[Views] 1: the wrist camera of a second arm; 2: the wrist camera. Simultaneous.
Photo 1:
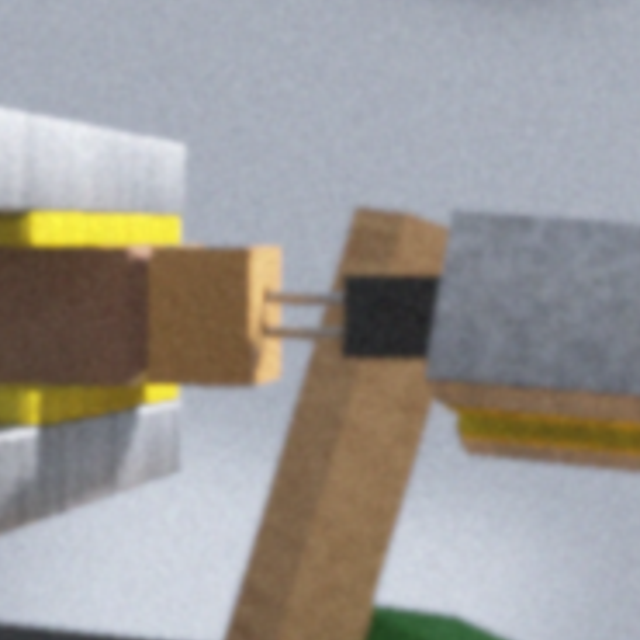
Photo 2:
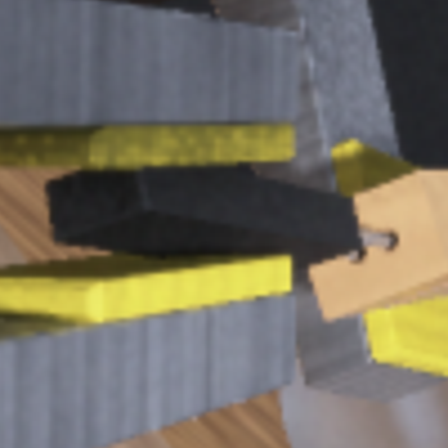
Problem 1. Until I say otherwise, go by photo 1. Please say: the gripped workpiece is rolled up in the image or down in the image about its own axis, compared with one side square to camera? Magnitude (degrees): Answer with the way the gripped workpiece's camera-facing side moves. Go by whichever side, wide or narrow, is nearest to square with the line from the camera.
Hard to tell from this view: somewhere between 29° up and 5° down. I'd look again from closer, or from another side.

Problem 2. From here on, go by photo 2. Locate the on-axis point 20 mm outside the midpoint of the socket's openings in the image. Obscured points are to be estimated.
(210,266)

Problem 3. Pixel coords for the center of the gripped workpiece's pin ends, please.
(368,246)

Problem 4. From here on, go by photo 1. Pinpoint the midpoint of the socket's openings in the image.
(266,314)

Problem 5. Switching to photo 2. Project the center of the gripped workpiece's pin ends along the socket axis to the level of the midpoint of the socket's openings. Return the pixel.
(370,246)

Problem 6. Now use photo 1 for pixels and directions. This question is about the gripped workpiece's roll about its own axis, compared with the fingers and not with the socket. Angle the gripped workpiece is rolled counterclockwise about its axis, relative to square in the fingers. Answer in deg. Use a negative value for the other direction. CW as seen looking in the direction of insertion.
18

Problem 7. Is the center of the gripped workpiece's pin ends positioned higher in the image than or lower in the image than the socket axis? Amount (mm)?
0 mm

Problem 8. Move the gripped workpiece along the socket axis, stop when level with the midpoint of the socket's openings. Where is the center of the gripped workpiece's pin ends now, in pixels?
(266,315)

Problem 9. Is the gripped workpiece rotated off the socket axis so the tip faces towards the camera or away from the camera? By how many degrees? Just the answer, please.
9° away

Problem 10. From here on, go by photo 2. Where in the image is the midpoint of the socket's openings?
(370,246)

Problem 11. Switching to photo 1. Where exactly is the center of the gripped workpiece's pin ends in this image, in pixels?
(269,315)

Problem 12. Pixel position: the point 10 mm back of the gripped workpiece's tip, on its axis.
(398,316)

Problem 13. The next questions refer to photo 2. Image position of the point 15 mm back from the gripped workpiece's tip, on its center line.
(244,223)

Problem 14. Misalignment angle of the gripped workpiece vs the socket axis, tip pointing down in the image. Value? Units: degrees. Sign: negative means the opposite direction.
9

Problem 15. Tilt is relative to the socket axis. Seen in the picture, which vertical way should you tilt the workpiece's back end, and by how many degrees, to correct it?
Down, 9°

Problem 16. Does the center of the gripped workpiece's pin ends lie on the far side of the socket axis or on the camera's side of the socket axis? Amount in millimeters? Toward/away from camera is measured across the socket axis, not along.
0 mm

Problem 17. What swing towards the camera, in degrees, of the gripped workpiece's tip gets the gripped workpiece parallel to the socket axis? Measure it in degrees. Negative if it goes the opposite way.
-2

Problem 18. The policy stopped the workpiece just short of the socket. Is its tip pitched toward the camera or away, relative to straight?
Its tip is pitched toward the camera.
